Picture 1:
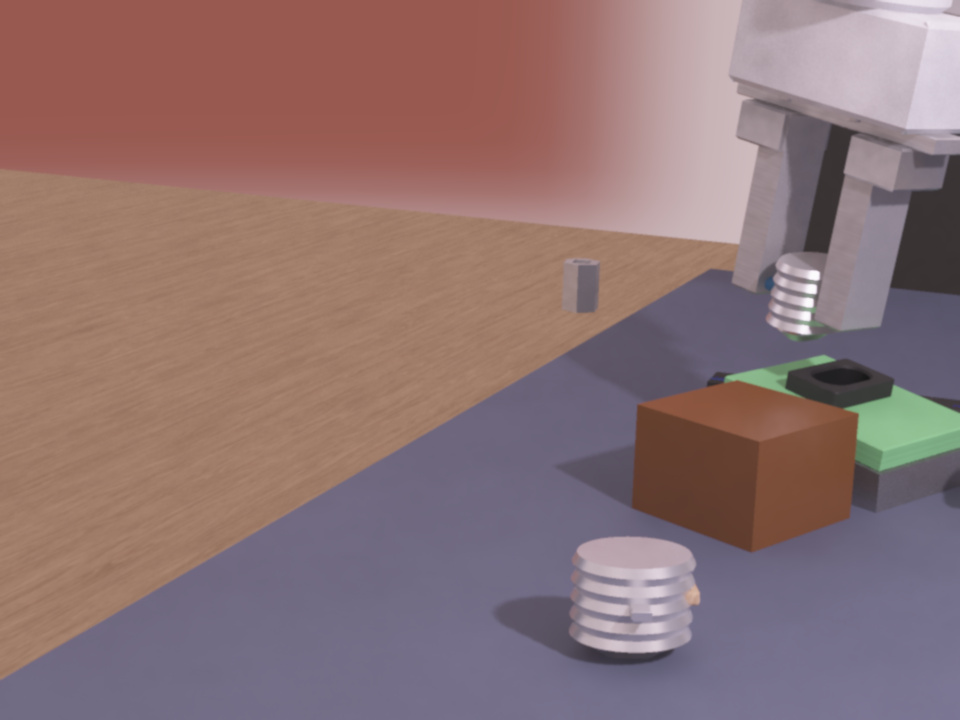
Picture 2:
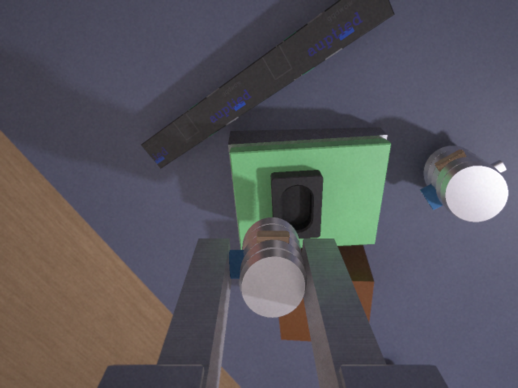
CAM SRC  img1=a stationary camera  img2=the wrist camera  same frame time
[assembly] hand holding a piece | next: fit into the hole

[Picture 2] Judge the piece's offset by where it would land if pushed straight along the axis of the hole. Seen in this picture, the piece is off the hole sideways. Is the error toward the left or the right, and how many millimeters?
Toward the left, 15.3 mm
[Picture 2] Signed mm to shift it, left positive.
-15.3 mm
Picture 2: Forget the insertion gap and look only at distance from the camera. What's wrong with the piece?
Too far from the camera.
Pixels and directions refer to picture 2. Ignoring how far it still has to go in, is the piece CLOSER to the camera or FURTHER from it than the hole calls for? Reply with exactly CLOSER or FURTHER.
FURTHER
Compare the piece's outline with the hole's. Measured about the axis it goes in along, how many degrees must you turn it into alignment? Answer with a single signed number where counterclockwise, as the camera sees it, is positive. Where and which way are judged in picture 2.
+4 degrees
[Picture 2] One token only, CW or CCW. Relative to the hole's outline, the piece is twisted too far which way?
CW
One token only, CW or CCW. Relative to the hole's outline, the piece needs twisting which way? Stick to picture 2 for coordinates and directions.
CCW
